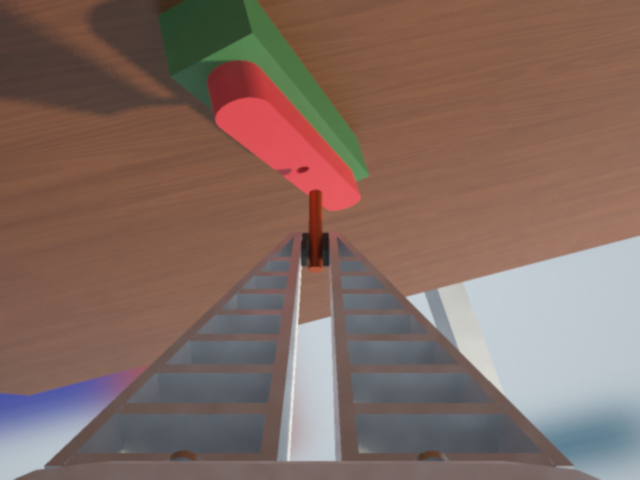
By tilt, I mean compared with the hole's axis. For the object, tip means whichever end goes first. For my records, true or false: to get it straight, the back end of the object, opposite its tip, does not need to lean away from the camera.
False
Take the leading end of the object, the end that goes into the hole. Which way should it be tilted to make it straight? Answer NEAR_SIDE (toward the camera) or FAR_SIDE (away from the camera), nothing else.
NEAR_SIDE
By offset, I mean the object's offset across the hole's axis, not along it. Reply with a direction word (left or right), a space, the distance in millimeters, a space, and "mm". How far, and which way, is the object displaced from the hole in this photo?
right 2.4 mm
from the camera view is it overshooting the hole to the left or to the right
to the right
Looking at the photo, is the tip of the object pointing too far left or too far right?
It's pointing too far right.
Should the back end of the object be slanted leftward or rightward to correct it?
It should be slanted rightward.
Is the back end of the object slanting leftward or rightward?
It slants leftward.
